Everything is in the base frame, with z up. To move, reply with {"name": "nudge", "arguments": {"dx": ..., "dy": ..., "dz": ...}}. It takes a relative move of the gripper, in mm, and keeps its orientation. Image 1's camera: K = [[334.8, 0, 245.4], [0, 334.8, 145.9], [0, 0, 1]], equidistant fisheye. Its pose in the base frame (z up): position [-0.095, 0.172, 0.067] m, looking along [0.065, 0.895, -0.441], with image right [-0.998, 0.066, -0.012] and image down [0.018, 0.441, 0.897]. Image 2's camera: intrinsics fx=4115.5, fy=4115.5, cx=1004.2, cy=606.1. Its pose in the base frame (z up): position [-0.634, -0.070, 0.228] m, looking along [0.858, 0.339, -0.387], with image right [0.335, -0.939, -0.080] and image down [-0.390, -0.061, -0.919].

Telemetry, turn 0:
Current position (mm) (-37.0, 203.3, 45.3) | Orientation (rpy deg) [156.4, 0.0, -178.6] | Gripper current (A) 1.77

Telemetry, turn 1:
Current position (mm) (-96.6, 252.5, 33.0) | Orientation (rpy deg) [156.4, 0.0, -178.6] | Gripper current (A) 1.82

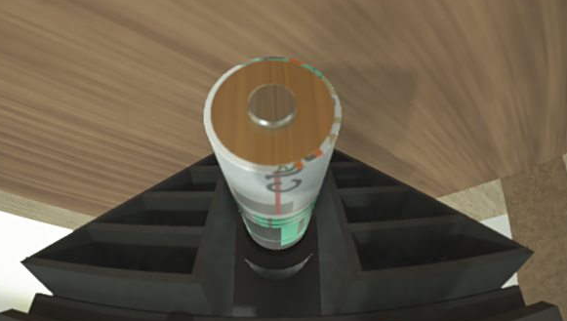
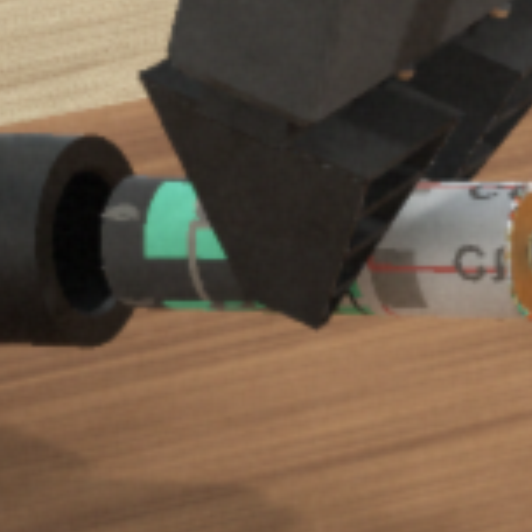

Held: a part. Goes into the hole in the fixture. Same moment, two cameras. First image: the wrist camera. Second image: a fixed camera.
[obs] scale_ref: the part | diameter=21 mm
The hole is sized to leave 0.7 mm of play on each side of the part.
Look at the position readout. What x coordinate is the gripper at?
-96.6
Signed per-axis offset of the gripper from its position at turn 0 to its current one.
(-59.6, 49.2, -12.3)
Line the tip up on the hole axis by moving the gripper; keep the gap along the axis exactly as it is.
{"name": "nudge", "arguments": {"dx": 0.2, "dy": 0.0, "dz": -0.1}}
